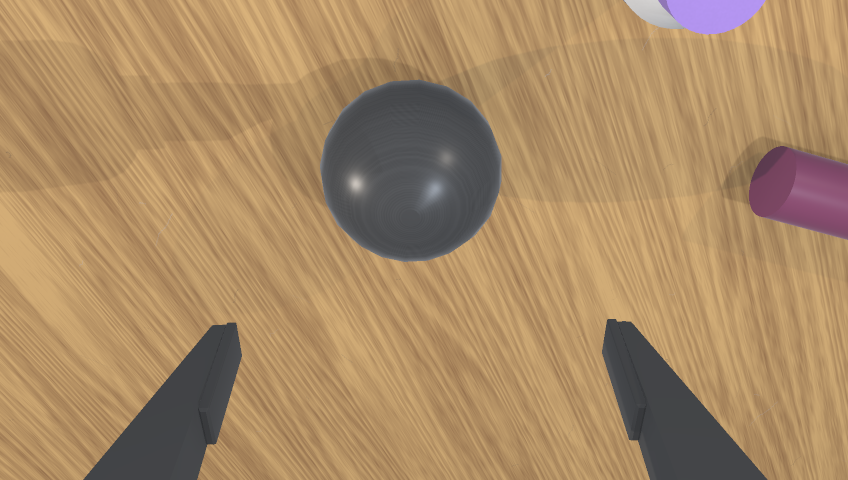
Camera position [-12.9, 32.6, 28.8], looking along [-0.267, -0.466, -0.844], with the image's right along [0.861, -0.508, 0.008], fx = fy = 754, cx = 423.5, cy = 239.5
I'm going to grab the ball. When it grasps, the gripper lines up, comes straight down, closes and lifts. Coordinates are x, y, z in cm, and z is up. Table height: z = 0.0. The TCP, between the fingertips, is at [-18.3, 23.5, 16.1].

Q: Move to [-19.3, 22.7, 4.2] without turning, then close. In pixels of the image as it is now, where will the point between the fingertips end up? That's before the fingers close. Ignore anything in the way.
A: [406, 149]

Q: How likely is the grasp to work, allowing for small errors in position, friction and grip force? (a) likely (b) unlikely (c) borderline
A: a
